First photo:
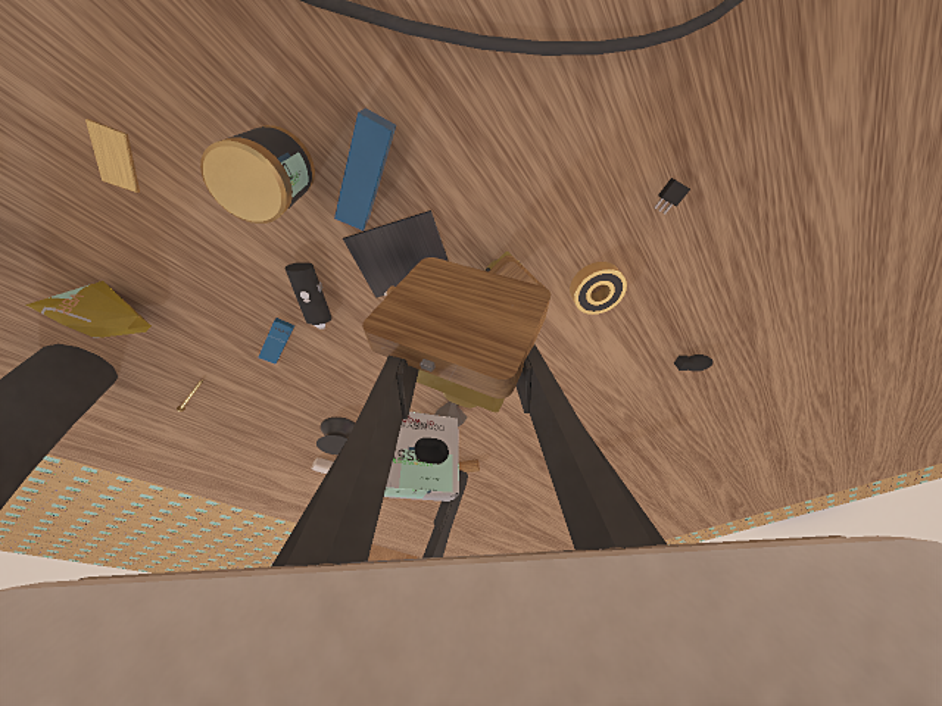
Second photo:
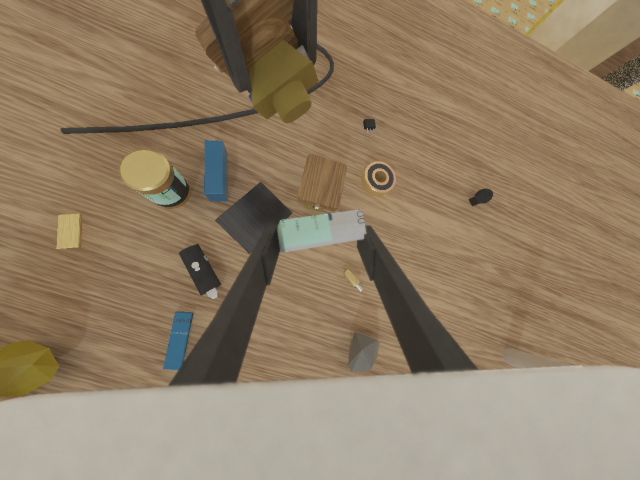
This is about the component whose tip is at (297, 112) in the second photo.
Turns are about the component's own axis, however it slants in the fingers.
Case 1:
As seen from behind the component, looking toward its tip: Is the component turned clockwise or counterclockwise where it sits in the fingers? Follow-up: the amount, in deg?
27° clockwise

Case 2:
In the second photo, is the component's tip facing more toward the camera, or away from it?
Toward

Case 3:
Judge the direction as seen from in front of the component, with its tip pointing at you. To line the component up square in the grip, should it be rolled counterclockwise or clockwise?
Clockwise
